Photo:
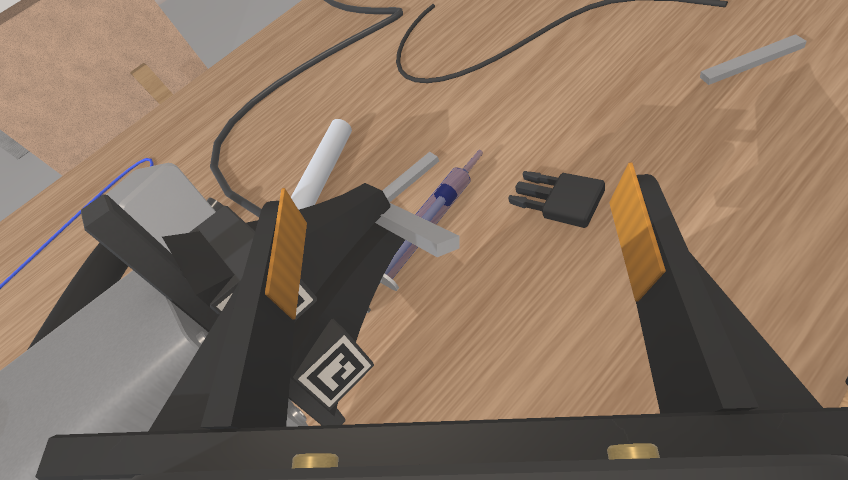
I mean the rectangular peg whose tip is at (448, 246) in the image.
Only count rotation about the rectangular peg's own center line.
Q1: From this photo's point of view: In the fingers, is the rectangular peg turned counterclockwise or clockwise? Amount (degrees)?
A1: Clockwise, 25.5 degrees
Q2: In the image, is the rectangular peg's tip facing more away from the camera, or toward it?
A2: Toward
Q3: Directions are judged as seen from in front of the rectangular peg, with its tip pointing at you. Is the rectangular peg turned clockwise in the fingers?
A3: Yes
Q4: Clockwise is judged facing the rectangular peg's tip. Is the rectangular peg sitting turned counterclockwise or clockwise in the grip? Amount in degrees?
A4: Clockwise, 25.5 degrees
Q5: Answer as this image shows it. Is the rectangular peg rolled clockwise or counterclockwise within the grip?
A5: Clockwise
